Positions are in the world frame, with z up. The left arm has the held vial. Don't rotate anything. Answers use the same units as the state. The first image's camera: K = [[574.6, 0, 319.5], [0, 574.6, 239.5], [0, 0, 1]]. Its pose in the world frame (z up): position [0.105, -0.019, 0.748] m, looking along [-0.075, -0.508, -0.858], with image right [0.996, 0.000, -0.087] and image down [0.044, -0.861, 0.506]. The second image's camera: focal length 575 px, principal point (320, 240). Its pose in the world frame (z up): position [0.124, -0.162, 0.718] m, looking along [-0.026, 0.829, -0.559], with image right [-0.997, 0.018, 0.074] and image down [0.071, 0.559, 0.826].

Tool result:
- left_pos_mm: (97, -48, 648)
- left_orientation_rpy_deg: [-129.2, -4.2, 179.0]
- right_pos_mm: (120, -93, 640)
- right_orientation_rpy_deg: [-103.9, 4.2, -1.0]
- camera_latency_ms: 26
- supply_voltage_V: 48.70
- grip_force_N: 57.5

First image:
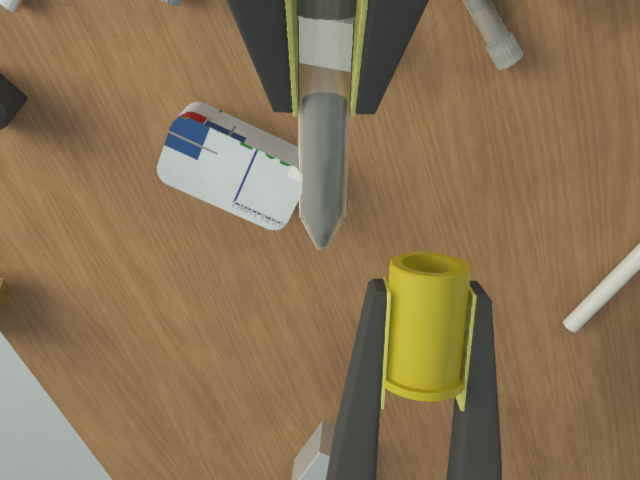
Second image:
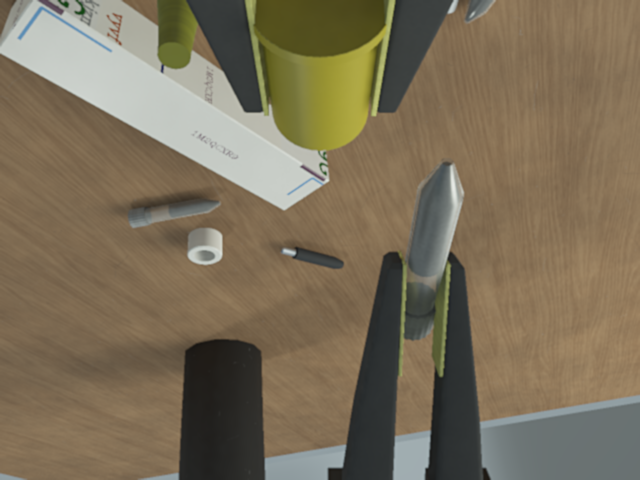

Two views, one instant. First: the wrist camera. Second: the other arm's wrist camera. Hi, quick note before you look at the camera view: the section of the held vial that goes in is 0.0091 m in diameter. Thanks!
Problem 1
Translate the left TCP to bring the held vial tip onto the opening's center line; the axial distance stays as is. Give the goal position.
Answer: (120, -50, 639)
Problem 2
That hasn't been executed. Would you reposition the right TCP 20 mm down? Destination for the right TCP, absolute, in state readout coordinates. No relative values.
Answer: (120, -93, 620)
